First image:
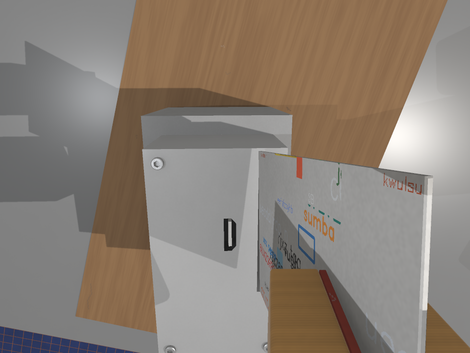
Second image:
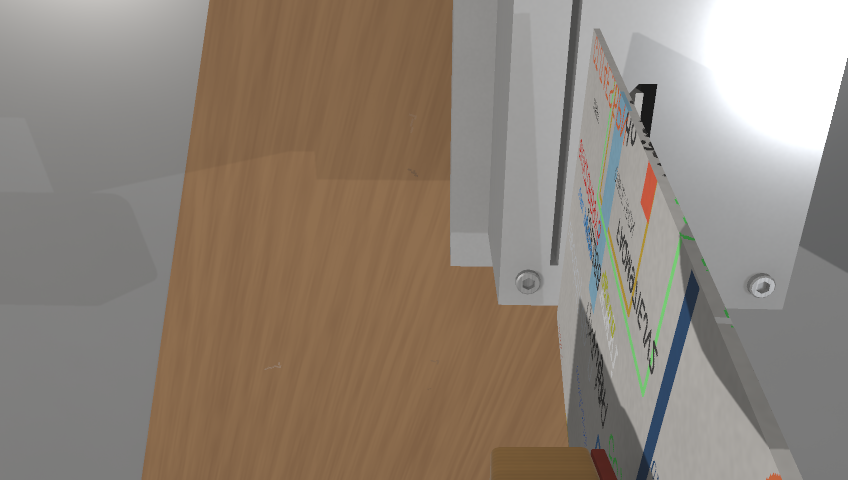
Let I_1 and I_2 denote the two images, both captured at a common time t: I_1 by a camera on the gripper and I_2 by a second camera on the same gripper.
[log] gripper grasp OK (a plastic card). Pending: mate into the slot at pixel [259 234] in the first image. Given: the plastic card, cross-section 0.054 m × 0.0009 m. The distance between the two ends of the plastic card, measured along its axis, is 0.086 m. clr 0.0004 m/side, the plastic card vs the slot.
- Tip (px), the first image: (260, 222)
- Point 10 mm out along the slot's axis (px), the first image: (262, 246)
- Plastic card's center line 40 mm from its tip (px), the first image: (291, 262)
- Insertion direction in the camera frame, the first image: [-0.04, -0.25, 0.97]
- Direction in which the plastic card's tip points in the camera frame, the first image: [-0.12, -0.09, 0.99]
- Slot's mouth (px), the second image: (566, 125)
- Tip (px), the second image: (575, 190)
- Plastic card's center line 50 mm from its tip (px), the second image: (614, 414)
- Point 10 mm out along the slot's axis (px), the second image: (576, 139)
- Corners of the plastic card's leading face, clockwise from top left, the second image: (592, 37), (598, 37), (562, 309), (557, 308)
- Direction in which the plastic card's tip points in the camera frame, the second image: [0.12, -0.54, 0.83]
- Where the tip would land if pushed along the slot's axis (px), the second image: (566, 176)
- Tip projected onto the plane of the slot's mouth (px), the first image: (257, 213)
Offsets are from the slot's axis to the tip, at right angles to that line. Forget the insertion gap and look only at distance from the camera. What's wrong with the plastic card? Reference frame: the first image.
Too close to the camera.
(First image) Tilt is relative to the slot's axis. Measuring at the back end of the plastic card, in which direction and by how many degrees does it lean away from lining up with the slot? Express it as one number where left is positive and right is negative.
-7°
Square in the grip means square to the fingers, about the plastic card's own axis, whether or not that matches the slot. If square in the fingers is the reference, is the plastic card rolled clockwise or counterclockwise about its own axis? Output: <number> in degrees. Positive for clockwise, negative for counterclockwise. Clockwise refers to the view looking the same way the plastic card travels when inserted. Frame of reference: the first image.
-1
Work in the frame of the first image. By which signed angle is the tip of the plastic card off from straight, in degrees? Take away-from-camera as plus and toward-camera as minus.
+8°
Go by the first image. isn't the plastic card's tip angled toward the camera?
no
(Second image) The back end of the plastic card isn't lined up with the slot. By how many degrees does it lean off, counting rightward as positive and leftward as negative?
-5°
